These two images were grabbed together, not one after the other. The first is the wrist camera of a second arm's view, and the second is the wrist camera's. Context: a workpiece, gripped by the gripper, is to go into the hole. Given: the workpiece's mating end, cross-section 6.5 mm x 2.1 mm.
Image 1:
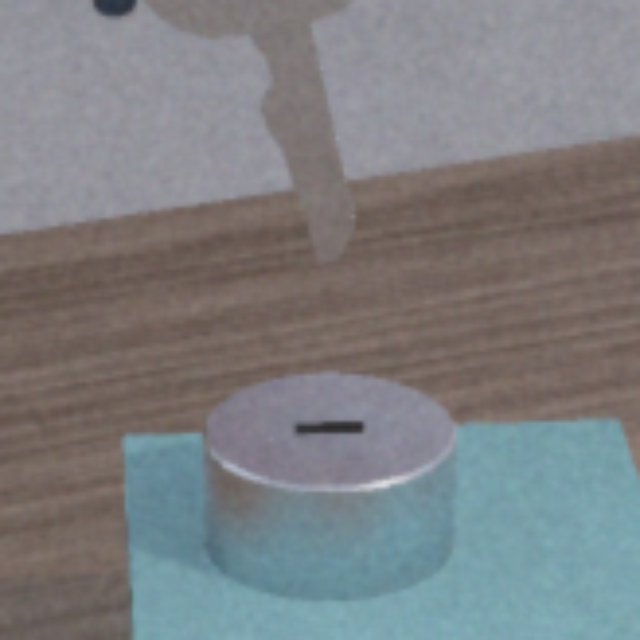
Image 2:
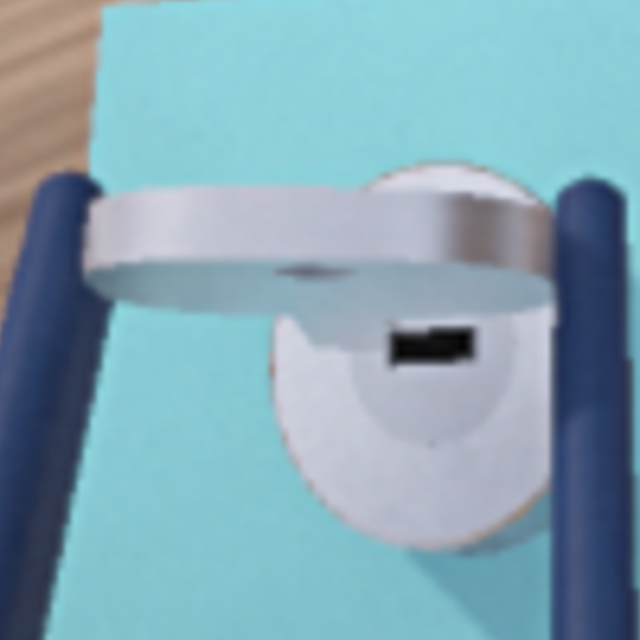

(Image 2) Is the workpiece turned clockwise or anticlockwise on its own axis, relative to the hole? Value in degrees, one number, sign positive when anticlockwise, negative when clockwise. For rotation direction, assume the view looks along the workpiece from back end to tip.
-2

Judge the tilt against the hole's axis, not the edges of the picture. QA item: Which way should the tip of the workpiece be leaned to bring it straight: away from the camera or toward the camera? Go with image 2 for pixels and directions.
The tip should be leaned 11° toward the camera.

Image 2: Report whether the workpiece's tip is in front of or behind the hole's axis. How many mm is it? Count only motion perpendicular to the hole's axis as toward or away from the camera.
0 mm
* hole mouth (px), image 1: [329, 428]
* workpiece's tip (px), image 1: [328, 256]
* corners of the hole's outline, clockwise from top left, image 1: [293, 423], [363, 421], [365, 432], [295, 434]
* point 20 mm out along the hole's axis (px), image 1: [329, 239]
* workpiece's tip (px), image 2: [368, 334]
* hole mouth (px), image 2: [432, 346]
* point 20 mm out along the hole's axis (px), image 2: [358, 311]
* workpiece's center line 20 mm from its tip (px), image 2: [346, 295]
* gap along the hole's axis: 18 mm
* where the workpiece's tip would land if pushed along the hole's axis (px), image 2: [432, 363]
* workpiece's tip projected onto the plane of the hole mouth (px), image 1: [328, 423]

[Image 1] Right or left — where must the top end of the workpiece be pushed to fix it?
It must be pushed to the right.
